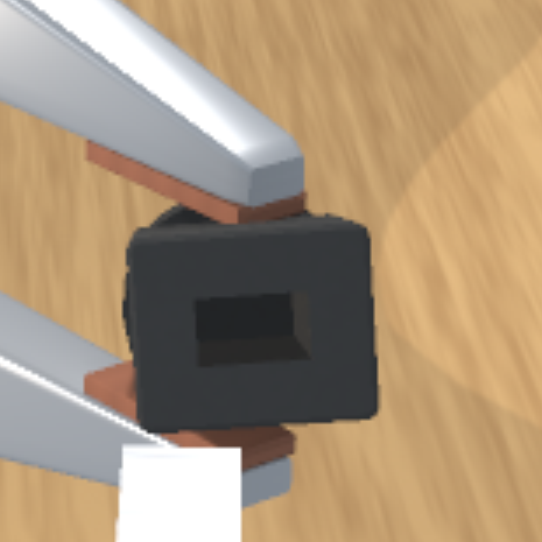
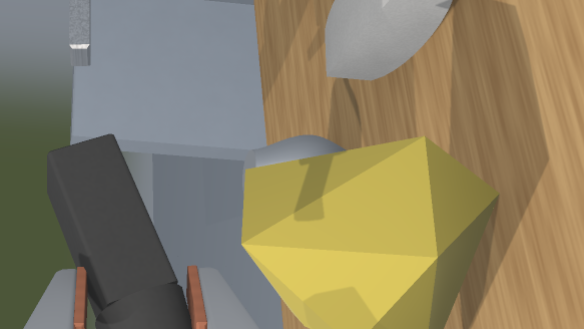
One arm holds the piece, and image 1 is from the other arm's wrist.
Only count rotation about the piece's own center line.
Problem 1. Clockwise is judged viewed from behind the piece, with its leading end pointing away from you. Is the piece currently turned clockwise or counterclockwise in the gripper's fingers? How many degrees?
5 degrees clockwise
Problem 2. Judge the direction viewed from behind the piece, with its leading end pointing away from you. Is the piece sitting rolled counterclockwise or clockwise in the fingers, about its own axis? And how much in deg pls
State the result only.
5 degrees clockwise
